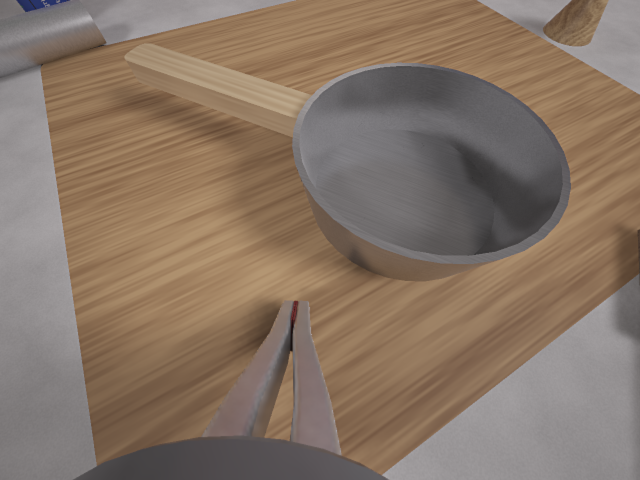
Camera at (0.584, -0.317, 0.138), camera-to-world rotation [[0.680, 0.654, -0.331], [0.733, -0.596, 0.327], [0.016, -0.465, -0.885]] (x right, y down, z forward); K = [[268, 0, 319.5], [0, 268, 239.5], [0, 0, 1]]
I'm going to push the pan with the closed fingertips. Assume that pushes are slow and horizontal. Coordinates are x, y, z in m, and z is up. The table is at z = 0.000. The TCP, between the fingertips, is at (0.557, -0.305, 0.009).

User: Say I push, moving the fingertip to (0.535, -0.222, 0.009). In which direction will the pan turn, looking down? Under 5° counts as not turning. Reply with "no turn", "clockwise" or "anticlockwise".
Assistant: no turn
